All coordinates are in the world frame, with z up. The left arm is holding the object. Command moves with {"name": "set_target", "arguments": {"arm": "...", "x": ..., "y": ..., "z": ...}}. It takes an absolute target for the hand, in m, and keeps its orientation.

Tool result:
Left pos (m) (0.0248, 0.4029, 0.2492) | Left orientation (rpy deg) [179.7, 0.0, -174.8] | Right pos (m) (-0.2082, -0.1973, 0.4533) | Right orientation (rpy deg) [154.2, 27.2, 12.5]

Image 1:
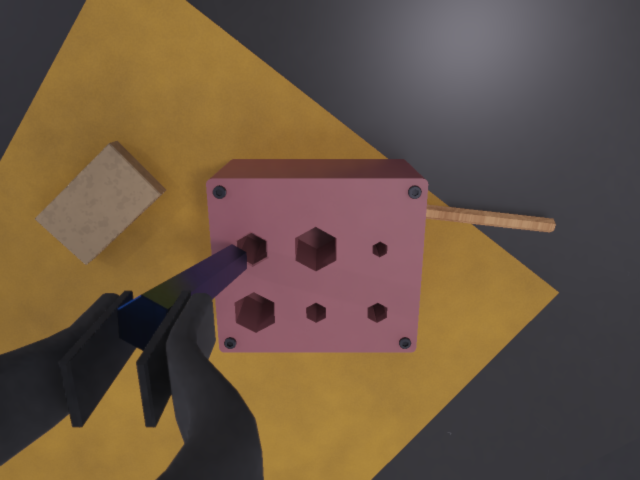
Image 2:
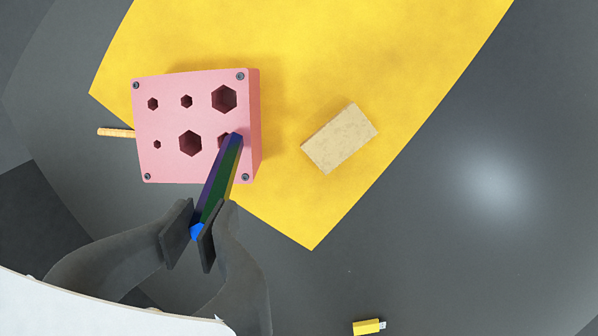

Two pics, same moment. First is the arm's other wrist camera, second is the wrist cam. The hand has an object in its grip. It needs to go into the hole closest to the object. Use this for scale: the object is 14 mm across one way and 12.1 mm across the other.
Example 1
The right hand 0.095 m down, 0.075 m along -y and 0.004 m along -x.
{"name": "set_target", "arguments": {"arm": "right", "x": -0.2122, "y": -0.2723, "z": 0.3583}}
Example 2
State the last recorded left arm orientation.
[179.7, 0.0, -174.8]
